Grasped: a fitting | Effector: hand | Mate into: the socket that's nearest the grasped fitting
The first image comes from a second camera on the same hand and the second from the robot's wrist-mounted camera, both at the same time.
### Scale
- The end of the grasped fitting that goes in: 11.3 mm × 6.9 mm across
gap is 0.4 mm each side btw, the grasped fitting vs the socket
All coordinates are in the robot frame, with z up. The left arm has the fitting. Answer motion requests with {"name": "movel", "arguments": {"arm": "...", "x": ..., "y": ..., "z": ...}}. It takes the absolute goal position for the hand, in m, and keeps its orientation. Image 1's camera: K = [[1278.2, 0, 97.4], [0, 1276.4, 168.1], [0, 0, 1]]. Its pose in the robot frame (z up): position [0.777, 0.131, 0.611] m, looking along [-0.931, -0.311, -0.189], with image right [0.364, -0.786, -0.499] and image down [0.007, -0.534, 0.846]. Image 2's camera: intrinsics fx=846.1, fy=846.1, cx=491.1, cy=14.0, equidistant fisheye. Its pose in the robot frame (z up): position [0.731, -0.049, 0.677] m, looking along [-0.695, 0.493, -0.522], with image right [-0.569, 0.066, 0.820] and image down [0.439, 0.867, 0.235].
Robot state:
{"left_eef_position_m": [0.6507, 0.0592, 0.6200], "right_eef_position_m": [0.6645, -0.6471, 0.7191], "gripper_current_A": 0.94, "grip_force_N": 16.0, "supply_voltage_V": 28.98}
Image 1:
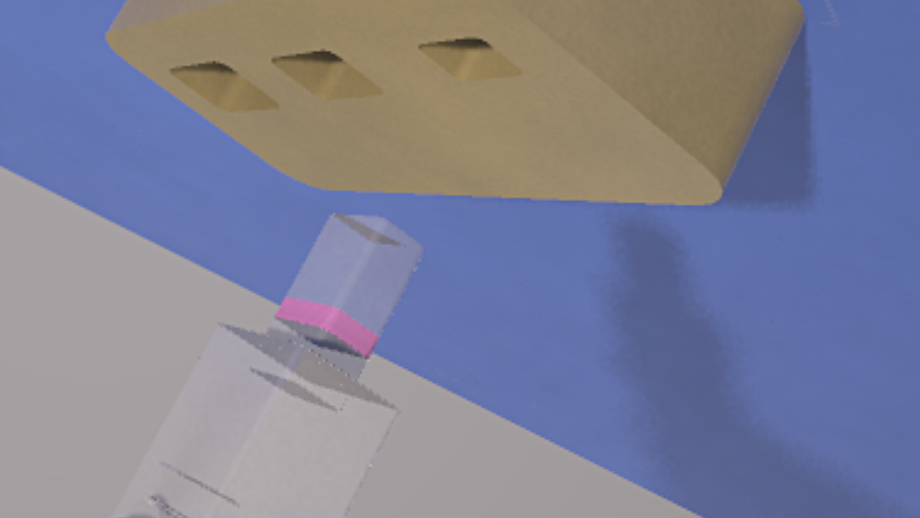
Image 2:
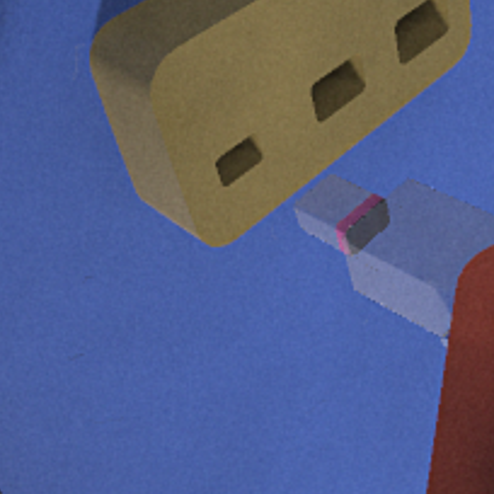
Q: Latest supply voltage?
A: 28.98 V
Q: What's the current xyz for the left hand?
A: [0.6507, 0.0592, 0.6200]
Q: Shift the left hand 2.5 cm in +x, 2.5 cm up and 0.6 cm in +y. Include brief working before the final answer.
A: Now at [0.6507, 0.0592, 0.6200]
Move by [0.0250, 0.0060, 0.0250]
x: 0.6507 + 0.0250 = 0.6757
y: 0.0592 + 0.0060 = 0.0652
z: 0.6200 + 0.0250 = 0.6450
Final answer: {"name": "movel", "arguments": {"arm": "left", "x": 0.6757, "y": 0.0652, "z": 0.6450}}
